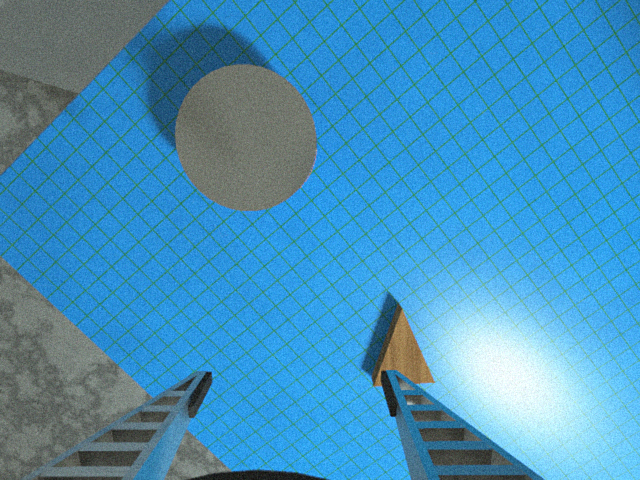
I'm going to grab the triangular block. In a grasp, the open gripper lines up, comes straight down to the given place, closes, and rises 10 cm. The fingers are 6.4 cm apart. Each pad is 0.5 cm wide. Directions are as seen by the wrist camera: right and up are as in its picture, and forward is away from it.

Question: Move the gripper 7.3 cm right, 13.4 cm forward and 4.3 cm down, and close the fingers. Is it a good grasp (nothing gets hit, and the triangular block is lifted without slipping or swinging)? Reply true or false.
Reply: true

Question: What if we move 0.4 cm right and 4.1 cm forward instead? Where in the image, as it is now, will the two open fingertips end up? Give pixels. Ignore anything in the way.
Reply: (247, 343) and (374, 342)

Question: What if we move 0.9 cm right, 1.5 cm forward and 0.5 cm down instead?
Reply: (243, 374) and (394, 373)

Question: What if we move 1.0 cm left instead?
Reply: (187, 376) and (354, 375)

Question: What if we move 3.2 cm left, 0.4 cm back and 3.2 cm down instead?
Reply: (123, 466) and (296, 465)

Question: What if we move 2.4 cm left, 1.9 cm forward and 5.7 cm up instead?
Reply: (172, 228) and (318, 226)

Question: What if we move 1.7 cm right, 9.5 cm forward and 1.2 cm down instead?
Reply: (284, 336) and (380, 336)

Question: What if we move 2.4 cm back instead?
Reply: (187, 408) and (394, 407)

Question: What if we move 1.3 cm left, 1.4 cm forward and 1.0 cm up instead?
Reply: (193, 338) and (343, 337)
